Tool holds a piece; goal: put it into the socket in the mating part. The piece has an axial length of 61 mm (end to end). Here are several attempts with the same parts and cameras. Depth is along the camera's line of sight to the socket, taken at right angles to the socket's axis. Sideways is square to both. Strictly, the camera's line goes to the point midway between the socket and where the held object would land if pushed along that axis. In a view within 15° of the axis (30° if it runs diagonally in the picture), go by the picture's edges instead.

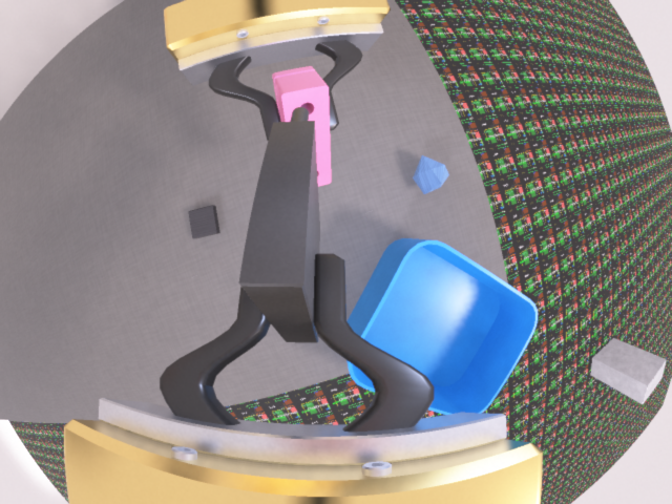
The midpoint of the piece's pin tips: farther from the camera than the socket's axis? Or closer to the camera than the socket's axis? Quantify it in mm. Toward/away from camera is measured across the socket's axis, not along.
Closer, 7.6 mm

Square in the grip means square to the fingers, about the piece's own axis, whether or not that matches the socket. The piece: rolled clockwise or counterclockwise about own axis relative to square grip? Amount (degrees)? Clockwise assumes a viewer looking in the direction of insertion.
0 degrees
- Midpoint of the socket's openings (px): (310, 144)
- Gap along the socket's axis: 12.7 mm

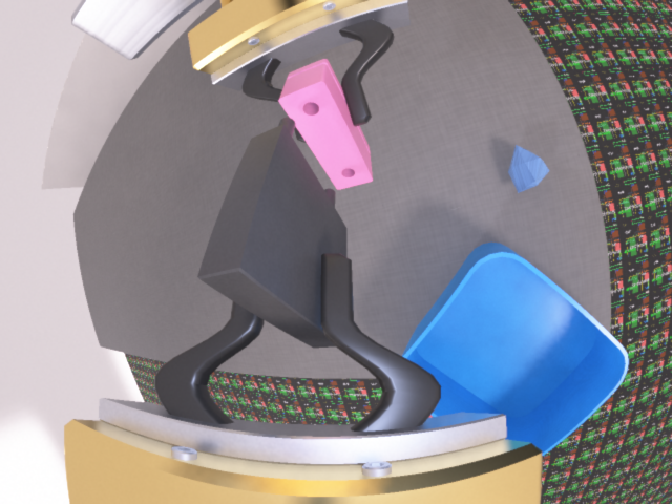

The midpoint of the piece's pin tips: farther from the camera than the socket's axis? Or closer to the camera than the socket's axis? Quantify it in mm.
Farther, 2.2 mm

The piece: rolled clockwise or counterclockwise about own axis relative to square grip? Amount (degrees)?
Counterclockwise, 23 degrees
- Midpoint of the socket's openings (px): (331, 143)
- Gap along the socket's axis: 8.4 mm

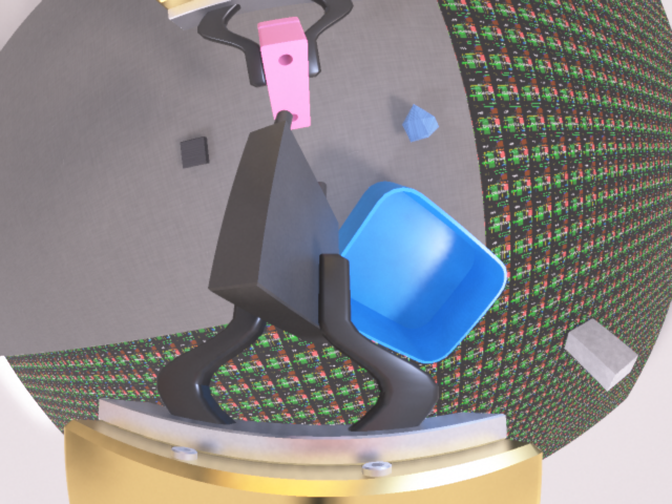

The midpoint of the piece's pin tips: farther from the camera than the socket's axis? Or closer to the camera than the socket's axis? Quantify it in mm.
0.0 mm

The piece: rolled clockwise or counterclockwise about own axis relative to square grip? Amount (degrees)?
Counterclockwise, 17 degrees
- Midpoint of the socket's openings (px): (289, 91)
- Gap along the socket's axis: 35.8 mm

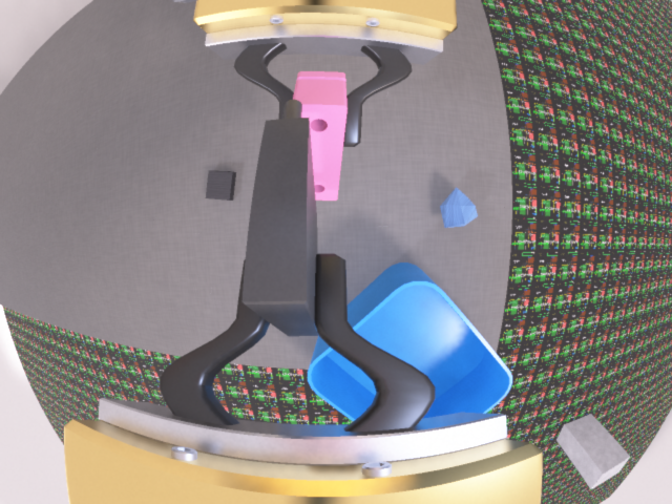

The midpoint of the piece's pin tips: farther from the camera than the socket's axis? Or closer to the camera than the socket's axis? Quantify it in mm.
Closer, 8.0 mm

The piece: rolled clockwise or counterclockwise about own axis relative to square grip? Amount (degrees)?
0 degrees
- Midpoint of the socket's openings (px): (318, 161)
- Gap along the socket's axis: 0.3 mm

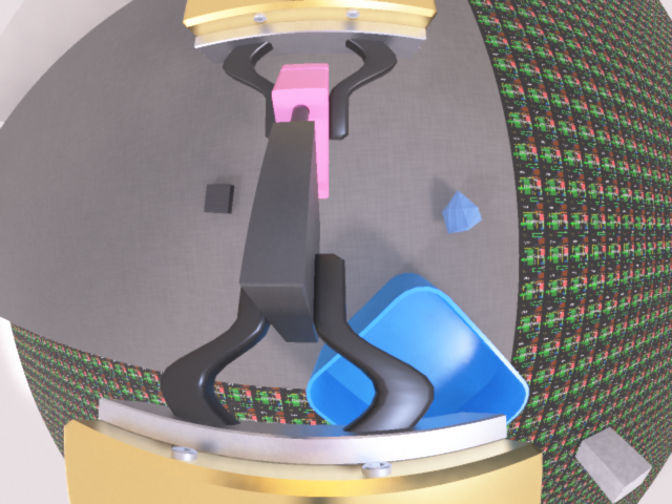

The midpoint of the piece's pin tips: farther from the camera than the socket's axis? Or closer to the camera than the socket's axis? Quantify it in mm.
0.0 mm

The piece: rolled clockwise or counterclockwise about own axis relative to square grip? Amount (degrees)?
0 degrees
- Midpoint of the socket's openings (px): (304, 152)
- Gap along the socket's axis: 1.0 mm

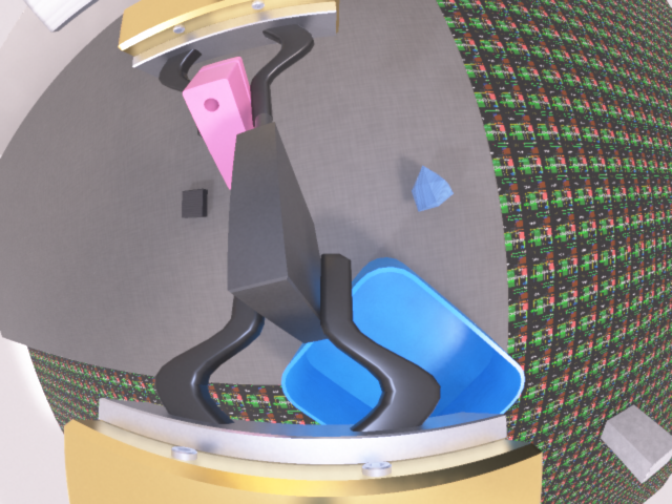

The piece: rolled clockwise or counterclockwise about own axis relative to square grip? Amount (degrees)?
Counterclockwise, 10 degrees
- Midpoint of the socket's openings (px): (227, 142)
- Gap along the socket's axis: 7.1 mm

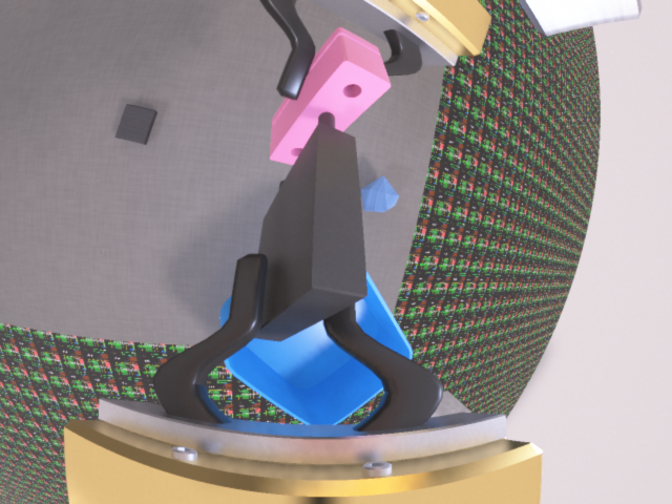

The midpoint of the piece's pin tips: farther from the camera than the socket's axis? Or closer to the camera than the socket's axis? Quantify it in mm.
Farther, 10.7 mm

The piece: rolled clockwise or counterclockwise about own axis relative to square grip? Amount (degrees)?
Clockwise, 28 degrees
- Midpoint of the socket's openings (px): (321, 124)
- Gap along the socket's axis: 4.3 mm

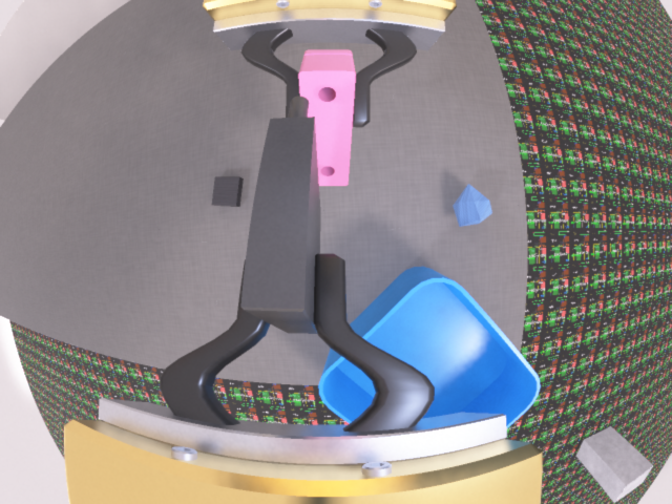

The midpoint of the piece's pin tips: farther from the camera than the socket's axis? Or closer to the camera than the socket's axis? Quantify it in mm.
Closer, 0.8 mm

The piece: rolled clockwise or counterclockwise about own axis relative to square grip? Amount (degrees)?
0 degrees
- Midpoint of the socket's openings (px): (327, 136)
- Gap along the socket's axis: 4.6 mm
